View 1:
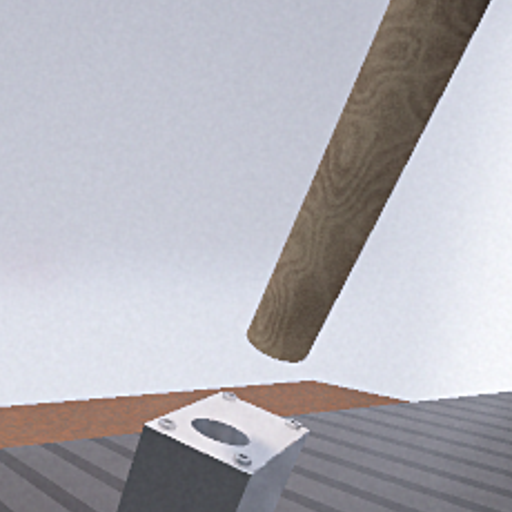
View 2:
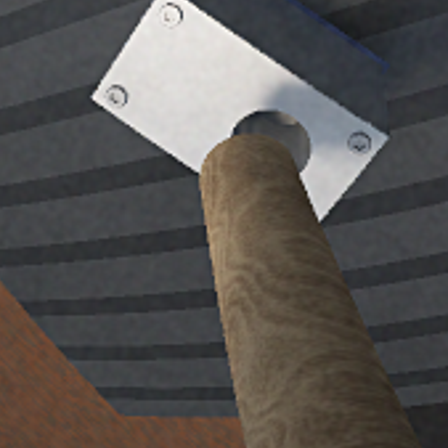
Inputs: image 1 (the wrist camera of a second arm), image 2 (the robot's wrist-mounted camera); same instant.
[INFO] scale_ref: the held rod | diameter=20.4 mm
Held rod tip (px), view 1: (277, 343)
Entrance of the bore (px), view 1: (220, 431)
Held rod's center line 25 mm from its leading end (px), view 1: (312, 267)
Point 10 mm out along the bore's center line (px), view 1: (231, 403)
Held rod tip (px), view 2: (248, 176)
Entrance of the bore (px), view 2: (270, 147)
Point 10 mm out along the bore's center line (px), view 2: (265, 164)
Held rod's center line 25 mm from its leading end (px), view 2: (266, 241)
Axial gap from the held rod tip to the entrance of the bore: 31.8 mm
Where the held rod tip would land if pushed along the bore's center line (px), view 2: (265, 119)
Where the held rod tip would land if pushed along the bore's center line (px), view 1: (240, 435)

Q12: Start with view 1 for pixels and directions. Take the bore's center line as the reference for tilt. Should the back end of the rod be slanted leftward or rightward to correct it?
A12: It should be slanted leftward.

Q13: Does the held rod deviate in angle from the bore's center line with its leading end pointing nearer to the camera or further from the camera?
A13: Further

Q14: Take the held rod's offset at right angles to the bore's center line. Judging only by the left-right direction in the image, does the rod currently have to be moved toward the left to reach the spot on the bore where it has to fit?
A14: Yes

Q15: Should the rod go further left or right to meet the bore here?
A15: left

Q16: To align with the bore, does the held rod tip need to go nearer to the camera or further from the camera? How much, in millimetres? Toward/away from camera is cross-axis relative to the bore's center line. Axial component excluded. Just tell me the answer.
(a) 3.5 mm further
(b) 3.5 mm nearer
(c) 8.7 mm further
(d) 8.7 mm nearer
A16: b

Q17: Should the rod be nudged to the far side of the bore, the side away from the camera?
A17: No
